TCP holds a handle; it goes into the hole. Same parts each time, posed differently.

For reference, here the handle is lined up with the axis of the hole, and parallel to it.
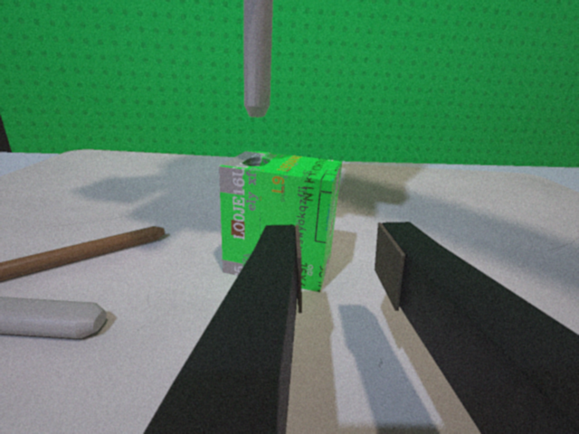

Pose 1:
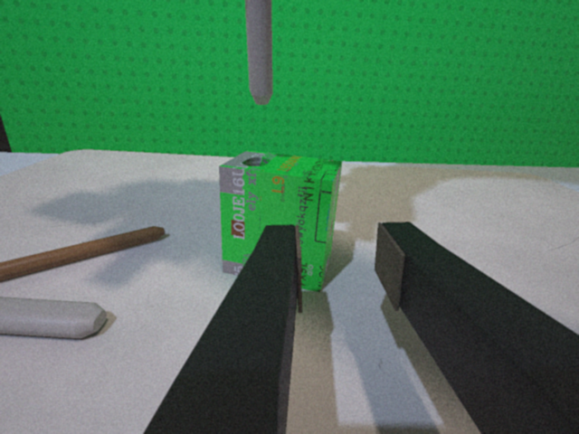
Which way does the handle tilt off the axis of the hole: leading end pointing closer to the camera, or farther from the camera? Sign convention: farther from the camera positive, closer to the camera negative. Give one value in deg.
11
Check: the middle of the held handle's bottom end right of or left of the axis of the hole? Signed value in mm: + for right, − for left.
1.5
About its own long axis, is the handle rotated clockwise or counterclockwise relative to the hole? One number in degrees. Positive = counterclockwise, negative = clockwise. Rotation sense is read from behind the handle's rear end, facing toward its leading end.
28
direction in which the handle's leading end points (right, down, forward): [-0.02, 0.81, 0.58]

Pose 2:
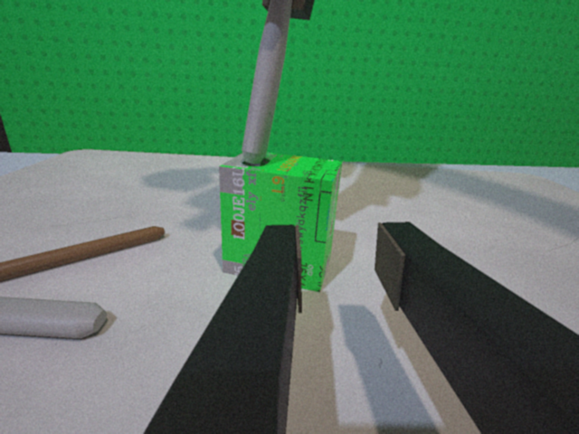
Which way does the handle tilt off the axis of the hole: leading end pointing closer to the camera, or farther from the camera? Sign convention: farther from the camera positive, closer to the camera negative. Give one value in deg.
-9
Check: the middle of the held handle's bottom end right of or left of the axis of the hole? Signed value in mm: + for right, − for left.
-1.6
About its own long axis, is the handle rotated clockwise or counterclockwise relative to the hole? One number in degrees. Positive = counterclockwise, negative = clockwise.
0
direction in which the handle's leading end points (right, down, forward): [-0.21, 0.95, 0.25]

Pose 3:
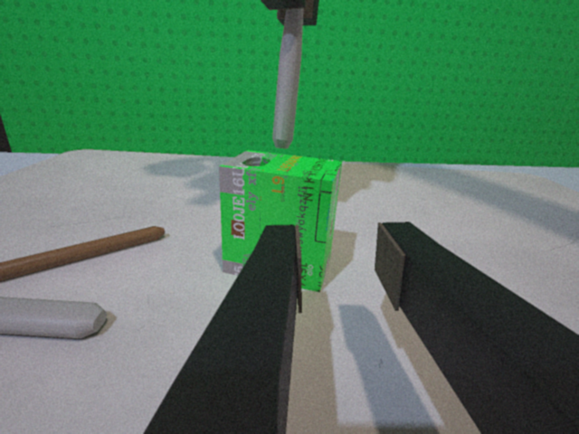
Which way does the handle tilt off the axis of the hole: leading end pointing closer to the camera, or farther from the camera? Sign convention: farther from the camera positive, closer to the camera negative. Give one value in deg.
-8
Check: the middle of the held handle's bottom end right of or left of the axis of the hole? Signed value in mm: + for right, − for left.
10.8
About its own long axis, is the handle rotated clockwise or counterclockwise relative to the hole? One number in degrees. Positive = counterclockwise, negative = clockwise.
-4
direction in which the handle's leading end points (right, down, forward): [-0.10, 0.96, 0.27]

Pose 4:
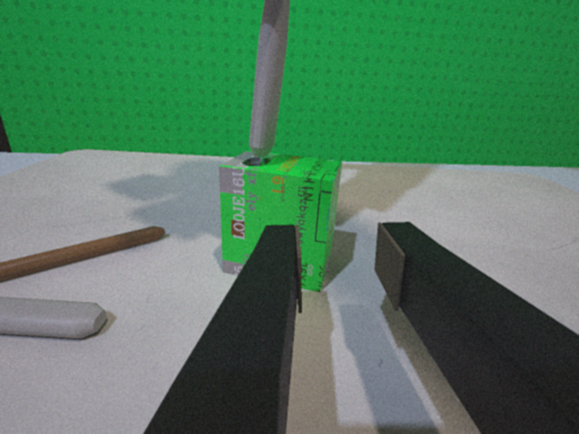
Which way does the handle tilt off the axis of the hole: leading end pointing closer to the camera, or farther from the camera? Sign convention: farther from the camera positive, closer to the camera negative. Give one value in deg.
3
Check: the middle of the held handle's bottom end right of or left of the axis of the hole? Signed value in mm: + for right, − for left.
1.6
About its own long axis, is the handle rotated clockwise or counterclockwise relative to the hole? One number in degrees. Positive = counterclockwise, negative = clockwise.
-2
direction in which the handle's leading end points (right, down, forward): [-0.15, 0.89, 0.44]
